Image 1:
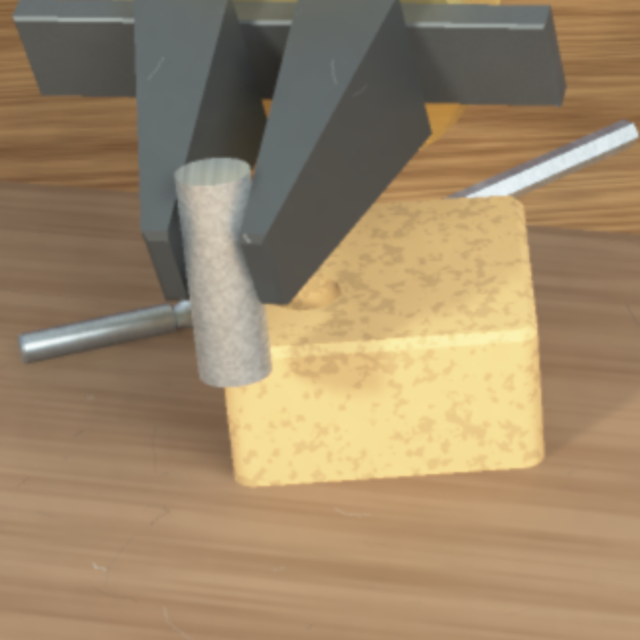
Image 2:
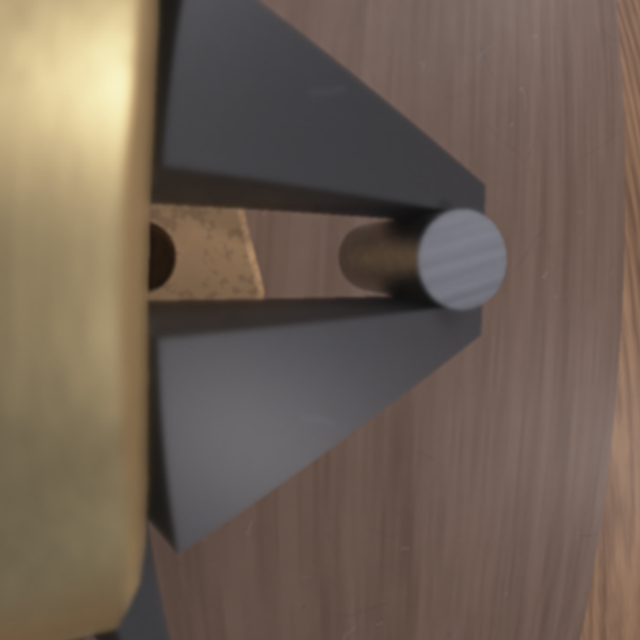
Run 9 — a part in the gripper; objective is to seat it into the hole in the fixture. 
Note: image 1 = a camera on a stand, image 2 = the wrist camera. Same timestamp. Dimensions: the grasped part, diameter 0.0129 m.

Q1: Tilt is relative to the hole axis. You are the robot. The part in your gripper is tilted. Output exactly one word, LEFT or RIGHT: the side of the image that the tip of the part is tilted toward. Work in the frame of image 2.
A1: RIGHT

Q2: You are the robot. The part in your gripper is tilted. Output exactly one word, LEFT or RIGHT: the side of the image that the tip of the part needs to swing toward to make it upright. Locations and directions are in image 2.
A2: LEFT

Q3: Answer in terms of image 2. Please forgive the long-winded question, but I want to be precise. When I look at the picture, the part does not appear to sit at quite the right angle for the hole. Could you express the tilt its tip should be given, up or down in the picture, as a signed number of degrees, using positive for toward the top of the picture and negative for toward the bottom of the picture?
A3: -2°
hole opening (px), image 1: (305, 293)
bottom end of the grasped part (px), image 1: (236, 371)
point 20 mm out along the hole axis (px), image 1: (296, 197)
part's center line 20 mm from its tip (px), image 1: (223, 266)
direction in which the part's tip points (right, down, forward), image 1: [0.06, 0.89, 0.45]
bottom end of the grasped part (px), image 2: (370, 257)
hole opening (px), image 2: (141, 257)
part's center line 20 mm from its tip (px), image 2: (411, 258)
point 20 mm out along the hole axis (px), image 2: (139, 253)
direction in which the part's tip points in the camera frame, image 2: [-0.41, -0.03, 0.91]
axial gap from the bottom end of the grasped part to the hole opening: 7 mm
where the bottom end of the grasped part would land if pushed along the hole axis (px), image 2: (356, 258)
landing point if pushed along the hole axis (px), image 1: (240, 408)
